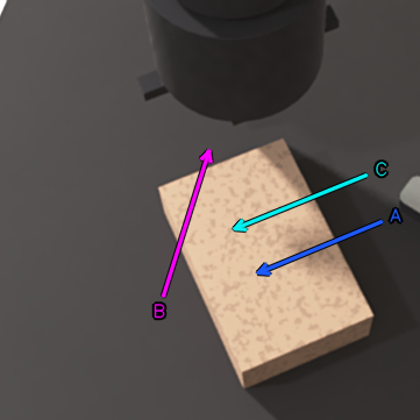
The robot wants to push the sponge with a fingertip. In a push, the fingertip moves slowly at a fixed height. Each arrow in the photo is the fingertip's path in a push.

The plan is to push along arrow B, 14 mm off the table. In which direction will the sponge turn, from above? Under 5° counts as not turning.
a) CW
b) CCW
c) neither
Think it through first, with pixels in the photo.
The push goes from [163, 295] to [208, 151].
In the photo, it goes mostly up.
The center of mass is at [263, 261].
The push's line passes left of the center of mass.
Pushing up, left of the center of mass, turns it clockwise.
Answer: a
